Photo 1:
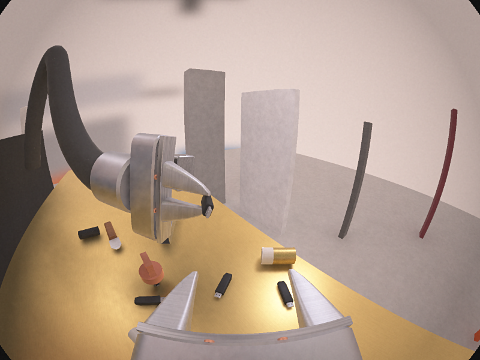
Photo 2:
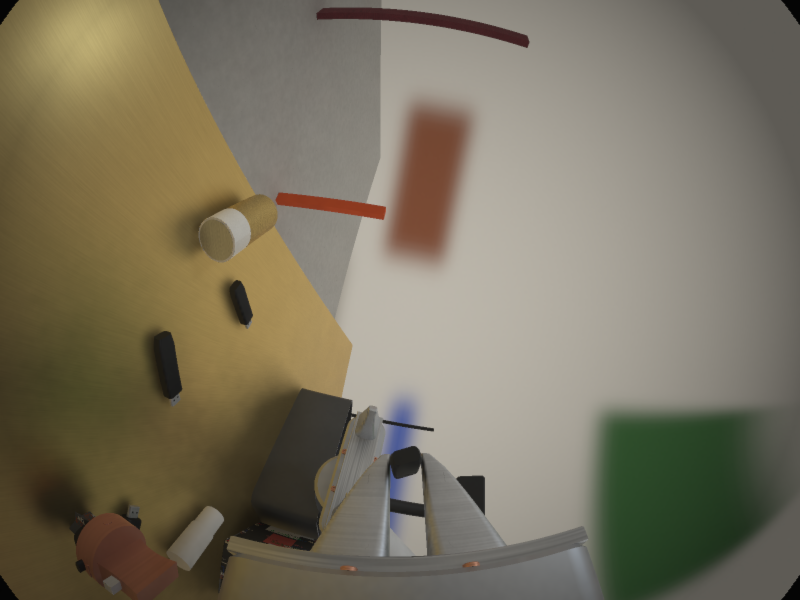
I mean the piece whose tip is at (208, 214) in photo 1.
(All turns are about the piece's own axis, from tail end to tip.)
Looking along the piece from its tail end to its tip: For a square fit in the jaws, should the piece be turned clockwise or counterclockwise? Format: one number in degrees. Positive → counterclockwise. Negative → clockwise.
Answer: -16
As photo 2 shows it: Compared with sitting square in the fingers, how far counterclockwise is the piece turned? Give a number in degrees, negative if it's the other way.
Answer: 16
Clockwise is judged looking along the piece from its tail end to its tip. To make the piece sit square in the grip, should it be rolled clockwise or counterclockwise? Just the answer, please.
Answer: clockwise
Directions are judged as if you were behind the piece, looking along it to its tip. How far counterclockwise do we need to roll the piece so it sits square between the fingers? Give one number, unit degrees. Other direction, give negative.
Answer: -16
